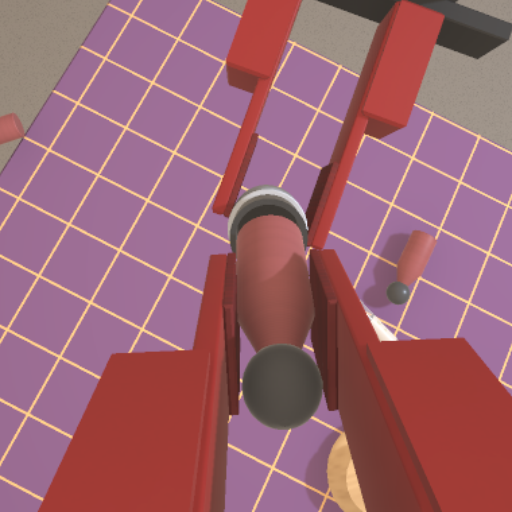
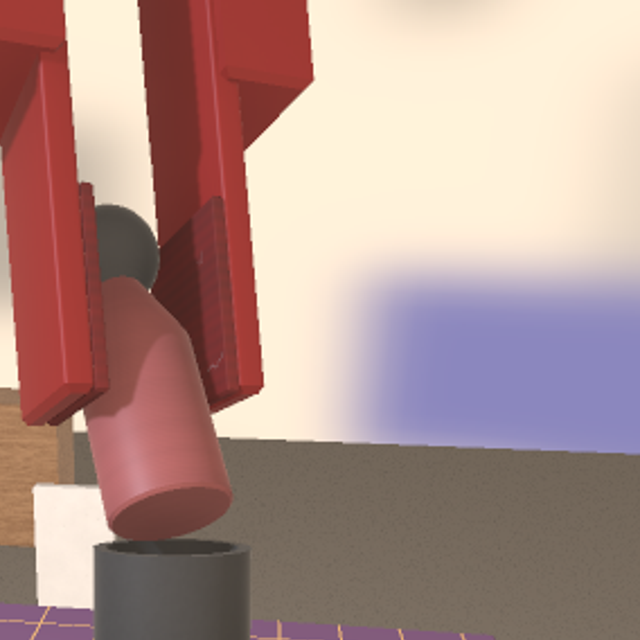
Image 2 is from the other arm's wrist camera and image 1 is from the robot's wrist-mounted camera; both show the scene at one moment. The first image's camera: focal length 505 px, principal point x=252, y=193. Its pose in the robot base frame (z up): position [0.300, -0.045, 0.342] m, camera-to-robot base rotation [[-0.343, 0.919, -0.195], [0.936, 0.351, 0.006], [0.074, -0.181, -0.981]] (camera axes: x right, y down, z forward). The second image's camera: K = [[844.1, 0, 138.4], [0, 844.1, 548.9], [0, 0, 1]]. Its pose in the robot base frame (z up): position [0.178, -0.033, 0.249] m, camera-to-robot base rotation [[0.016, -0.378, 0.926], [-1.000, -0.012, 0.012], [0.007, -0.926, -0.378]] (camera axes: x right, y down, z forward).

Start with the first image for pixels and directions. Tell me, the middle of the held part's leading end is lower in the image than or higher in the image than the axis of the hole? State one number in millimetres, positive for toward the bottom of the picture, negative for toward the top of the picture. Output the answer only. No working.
0.0

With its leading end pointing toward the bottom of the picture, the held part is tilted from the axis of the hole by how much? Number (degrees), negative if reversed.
-30

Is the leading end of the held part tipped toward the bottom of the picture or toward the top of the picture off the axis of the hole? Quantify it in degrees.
up, 30 degrees

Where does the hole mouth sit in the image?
x=268, y=237

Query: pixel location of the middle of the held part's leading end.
x=269, y=240

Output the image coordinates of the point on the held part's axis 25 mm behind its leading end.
x=275, y=312

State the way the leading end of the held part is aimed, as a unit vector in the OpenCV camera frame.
[-0.03, -0.57, 0.82]

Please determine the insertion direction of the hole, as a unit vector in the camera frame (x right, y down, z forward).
[0.01, -0.07, 1.00]

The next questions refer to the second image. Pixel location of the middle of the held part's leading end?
x=171, y=515

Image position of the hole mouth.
x=172, y=546

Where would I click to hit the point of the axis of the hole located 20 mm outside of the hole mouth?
x=172, y=395

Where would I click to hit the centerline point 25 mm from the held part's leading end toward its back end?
x=133, y=359

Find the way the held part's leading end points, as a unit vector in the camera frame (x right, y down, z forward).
[0.21, 0.91, -0.36]

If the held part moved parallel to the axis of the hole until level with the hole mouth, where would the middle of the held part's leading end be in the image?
x=171, y=546

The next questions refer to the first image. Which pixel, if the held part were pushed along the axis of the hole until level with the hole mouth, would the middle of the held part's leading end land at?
x=269, y=237

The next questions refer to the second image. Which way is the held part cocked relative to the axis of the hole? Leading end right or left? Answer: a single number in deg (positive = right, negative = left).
13

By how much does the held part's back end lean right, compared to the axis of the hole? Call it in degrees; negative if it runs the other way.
-13
